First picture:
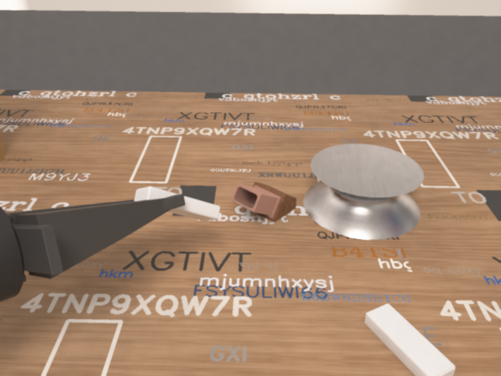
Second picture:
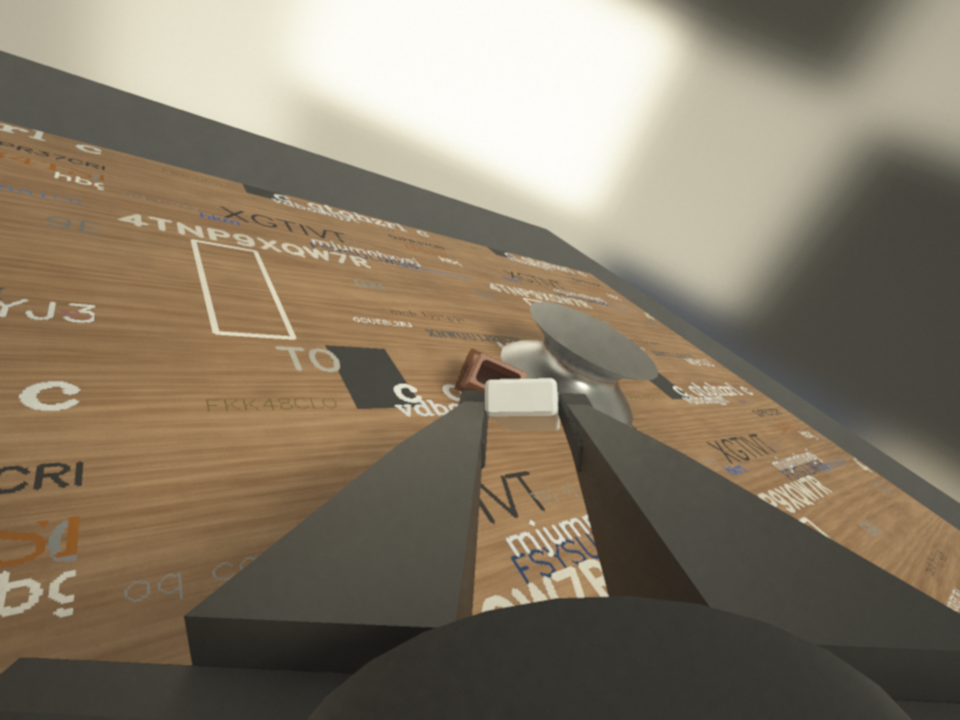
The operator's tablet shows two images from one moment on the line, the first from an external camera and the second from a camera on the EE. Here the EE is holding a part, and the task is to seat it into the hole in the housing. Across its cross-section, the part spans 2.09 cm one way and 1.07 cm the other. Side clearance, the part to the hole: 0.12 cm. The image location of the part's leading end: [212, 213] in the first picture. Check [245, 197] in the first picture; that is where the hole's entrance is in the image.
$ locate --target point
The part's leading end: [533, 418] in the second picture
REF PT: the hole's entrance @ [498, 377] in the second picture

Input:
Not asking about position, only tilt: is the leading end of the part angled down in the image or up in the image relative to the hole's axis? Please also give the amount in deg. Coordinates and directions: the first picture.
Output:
Down, 4 deg

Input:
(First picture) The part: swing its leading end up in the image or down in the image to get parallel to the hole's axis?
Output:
Up

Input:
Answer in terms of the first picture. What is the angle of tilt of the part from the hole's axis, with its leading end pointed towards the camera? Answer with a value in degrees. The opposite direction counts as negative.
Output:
18

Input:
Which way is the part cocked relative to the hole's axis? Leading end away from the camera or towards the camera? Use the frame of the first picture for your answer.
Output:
Towards

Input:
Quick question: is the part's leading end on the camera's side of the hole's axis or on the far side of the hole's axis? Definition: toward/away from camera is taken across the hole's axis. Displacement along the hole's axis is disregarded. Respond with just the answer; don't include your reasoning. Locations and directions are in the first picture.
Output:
Camera's side

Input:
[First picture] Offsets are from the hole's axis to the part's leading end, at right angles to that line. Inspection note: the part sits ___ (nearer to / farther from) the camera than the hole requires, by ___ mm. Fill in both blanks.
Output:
Nearer to, 9.9 mm

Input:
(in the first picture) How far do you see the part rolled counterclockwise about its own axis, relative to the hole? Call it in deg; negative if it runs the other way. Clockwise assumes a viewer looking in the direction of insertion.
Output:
23
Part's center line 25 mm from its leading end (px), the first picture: [185, 206]
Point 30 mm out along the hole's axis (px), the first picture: [225, 192]
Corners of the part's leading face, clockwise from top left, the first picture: [206, 209], [220, 207], [218, 218], [204, 219]
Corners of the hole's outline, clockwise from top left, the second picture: [483, 357], [522, 375], [513, 397], [473, 380]
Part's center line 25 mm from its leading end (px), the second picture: [529, 411]
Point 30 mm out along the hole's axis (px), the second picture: [508, 374]
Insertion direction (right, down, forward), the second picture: [-0.11, 0.09, 0.99]
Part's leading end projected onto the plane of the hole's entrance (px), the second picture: [510, 415]
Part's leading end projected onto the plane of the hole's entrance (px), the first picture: [250, 219]

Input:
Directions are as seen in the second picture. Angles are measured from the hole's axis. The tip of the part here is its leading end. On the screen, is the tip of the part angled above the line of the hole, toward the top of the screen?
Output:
No

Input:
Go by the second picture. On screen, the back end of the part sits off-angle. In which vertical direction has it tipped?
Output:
Up
